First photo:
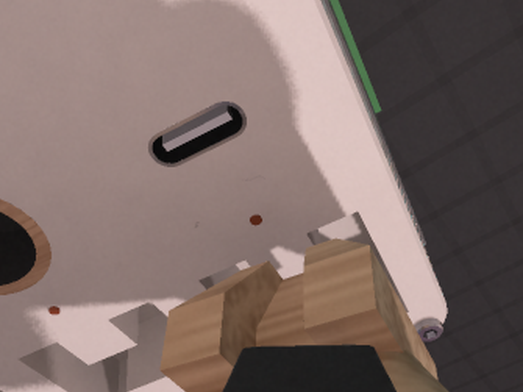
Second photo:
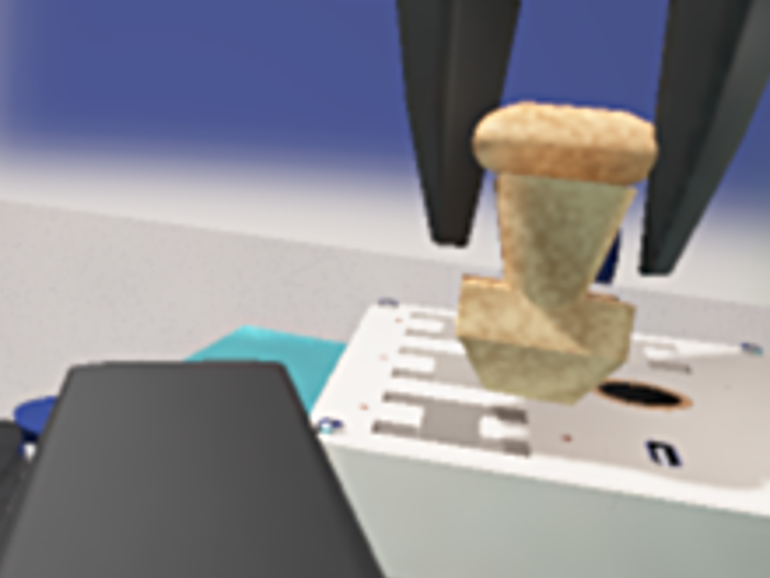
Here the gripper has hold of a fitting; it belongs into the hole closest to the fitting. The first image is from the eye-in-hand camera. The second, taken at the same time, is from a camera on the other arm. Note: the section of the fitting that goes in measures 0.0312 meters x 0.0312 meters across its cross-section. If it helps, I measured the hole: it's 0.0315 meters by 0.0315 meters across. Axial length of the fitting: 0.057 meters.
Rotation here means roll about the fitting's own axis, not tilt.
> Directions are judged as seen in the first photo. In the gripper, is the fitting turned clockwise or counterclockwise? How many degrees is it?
24° counterclockwise

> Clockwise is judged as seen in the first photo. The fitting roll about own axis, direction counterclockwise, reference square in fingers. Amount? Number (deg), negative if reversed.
+24

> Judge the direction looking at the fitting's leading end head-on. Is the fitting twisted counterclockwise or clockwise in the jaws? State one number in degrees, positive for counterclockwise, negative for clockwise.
-24

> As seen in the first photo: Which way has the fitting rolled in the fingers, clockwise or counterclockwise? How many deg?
24° counterclockwise
